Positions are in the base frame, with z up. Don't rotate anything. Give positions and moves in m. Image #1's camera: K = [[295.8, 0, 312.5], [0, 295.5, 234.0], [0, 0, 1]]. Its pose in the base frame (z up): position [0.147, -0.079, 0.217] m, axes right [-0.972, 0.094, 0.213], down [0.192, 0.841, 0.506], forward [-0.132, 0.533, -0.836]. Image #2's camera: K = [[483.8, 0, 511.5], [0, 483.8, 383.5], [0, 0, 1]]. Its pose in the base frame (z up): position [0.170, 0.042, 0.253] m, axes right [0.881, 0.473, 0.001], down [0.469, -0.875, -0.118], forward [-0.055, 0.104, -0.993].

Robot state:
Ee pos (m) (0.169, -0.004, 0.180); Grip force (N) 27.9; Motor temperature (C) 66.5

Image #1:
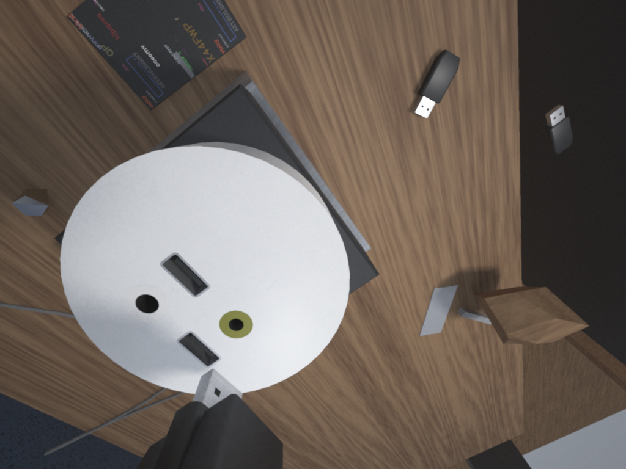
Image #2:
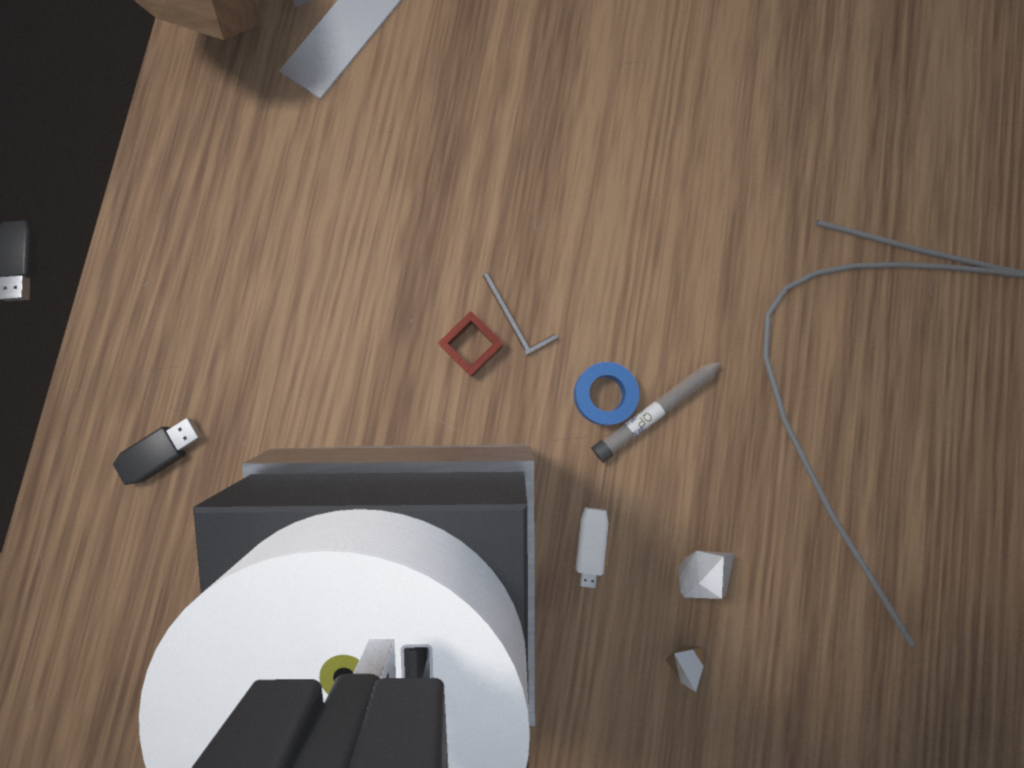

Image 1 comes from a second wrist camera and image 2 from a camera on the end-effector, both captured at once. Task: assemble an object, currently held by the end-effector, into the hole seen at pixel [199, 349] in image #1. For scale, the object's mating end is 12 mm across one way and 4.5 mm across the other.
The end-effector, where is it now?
(0.169, -0.004, 0.180)
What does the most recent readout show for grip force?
27.9 N
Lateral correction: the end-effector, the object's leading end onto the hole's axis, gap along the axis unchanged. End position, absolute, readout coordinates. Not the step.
(0.176, -0.009, 0.178)
